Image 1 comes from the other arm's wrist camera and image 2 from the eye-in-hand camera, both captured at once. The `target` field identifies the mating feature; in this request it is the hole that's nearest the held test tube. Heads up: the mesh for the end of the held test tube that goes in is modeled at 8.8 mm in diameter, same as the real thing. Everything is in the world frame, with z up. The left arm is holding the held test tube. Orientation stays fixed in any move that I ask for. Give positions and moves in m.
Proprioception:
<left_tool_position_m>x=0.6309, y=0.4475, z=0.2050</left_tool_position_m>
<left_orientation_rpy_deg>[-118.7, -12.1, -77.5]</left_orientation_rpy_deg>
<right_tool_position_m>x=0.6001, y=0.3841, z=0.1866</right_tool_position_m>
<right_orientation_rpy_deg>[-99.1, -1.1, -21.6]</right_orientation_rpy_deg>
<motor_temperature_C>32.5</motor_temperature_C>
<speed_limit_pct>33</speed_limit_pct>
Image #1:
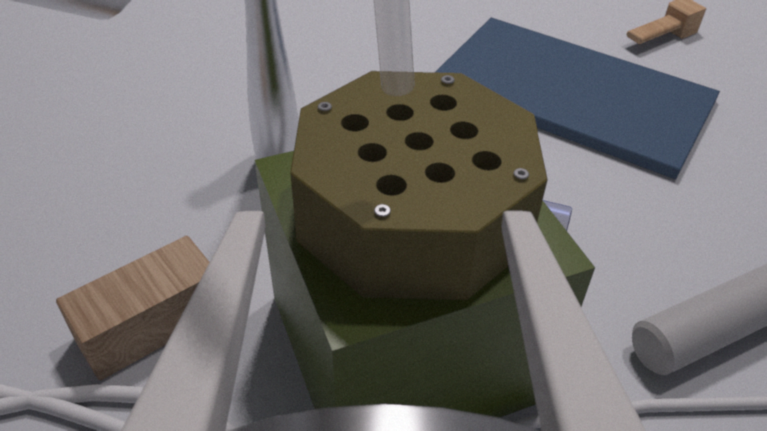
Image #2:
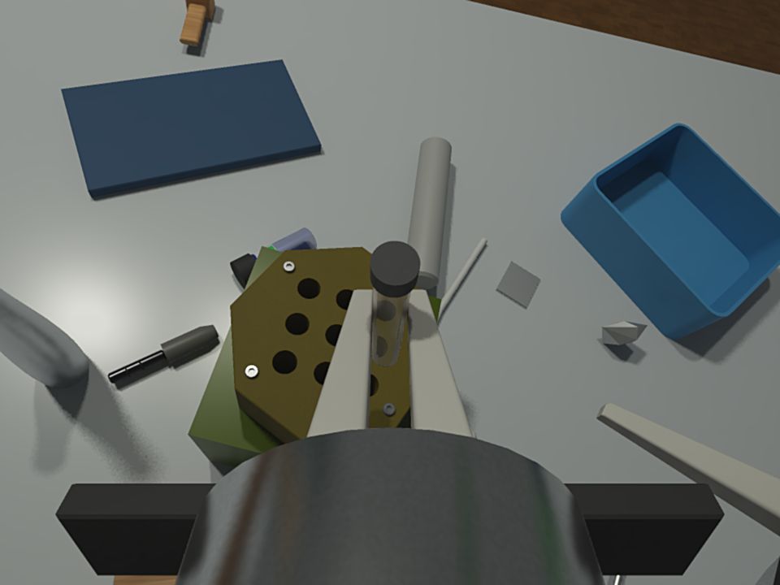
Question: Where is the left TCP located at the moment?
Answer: x=0.6309, y=0.4475, z=0.2050
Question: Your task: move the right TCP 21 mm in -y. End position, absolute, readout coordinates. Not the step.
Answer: x=0.6001, y=0.3631, z=0.1866
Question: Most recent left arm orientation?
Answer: [-118.7, -12.1, -77.5]
